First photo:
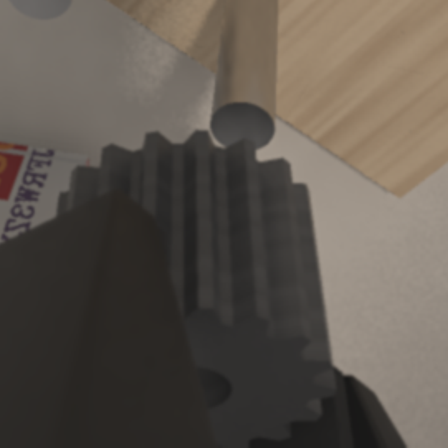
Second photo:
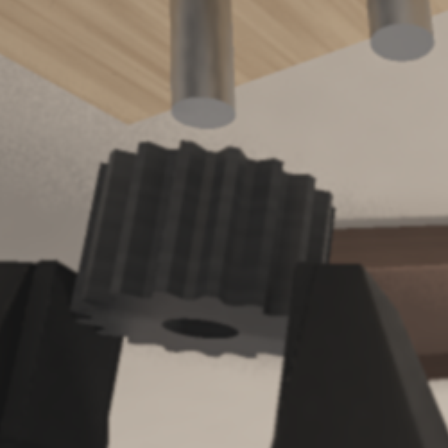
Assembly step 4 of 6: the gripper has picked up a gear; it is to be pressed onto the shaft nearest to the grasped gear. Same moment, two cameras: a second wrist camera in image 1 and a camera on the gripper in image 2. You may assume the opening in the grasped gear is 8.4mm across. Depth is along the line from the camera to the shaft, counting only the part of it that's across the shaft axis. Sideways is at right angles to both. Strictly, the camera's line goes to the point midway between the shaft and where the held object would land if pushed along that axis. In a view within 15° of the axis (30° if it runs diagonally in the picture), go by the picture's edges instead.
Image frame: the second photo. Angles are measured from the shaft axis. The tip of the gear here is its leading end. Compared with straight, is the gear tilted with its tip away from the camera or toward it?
It's tilted with its tip toward the camera.
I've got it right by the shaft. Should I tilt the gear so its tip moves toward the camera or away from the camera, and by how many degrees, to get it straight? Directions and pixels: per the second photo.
Tip away from the camera, 4°
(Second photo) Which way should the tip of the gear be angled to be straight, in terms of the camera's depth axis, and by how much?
Away from the camera, 4°
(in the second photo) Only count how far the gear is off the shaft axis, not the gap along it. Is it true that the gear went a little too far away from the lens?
No
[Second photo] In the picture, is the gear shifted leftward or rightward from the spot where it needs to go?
It's shifted rightward.
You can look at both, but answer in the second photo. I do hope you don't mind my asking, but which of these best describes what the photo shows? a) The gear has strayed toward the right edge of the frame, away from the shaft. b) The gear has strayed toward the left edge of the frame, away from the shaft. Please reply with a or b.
a
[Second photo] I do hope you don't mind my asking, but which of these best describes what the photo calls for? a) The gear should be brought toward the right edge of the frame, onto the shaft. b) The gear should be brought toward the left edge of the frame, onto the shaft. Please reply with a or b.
b
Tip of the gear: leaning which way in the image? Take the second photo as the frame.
Right
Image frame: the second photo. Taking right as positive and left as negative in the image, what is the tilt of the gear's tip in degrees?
9°
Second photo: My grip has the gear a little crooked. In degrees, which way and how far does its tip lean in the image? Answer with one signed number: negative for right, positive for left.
-9°
